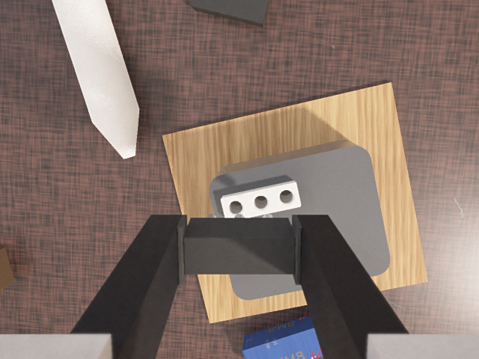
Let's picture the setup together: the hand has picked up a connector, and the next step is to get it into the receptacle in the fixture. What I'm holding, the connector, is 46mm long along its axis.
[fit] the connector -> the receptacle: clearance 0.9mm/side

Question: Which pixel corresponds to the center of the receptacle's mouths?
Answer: (260, 202)
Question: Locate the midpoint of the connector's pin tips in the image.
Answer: (239, 219)
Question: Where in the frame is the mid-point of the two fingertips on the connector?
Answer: (239, 241)
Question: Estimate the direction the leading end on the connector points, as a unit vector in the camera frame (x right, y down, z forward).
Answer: [0.00, -0.19, 0.98]
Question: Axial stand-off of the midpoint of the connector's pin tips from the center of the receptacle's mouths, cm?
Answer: Hard to tell from nearly end-on: about 0.40 to 2.70 cm. A look from the side would help.
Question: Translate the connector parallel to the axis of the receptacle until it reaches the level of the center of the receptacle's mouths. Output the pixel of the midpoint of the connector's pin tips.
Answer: (242, 209)
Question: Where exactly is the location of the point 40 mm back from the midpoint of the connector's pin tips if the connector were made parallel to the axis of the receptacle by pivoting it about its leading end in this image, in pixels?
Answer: (231, 246)
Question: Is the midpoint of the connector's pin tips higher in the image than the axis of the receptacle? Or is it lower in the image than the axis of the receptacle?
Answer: lower
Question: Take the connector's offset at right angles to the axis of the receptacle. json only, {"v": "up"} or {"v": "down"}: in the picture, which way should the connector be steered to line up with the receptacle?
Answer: {"v": "up"}
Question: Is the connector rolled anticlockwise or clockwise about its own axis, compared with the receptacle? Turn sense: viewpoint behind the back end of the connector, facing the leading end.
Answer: clockwise
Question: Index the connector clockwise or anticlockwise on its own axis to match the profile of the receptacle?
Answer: anticlockwise
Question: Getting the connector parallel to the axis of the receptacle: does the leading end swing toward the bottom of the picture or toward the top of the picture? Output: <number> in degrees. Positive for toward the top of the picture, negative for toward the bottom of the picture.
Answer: -2
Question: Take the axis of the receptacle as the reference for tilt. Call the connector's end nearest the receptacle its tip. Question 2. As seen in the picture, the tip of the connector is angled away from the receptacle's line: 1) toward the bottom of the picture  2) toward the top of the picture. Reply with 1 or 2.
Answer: 2
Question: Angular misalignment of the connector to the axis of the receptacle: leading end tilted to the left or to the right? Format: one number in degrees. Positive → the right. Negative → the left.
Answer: -4
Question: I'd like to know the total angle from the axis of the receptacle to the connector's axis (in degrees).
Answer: 4°
